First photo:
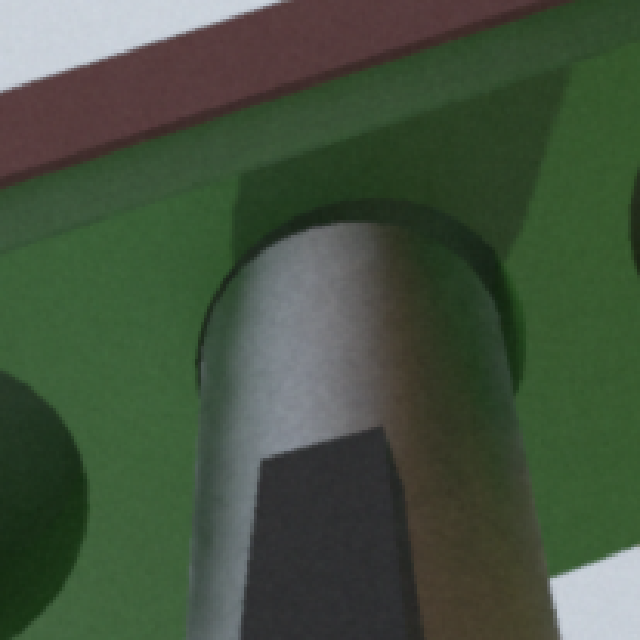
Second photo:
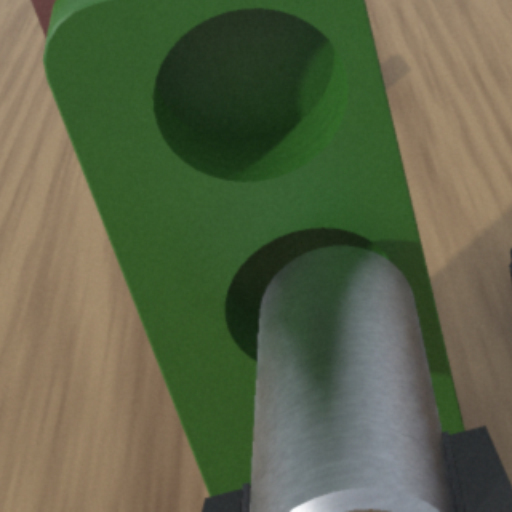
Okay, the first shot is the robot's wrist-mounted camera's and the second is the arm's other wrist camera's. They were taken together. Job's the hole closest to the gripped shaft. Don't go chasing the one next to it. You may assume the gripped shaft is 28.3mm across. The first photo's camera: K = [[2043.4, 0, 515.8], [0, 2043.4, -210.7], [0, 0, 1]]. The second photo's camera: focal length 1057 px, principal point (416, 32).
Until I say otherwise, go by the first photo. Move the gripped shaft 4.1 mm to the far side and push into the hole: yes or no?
No. Swing the gripped shaft's tail end 8 degrees right and 5 degrees to the near side, pivoting on its leading end. Then make that move, and slide it straight in.
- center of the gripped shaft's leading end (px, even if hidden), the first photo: (353, 346)
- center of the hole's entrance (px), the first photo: (363, 356)
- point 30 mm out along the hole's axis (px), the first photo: (415, 511)
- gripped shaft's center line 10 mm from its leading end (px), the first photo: (357, 407)
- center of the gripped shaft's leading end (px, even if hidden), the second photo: (337, 310)
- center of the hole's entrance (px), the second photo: (313, 302)
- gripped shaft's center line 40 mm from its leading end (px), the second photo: (349, 457)
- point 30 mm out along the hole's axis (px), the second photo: (339, 415)
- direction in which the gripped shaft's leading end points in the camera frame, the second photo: [-0.11, -0.29, 0.95]
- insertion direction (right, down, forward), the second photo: [-0.23, -0.39, 0.89]
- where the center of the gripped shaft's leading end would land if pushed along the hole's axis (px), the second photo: (333, 292)
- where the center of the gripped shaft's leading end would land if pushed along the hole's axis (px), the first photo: (345, 322)
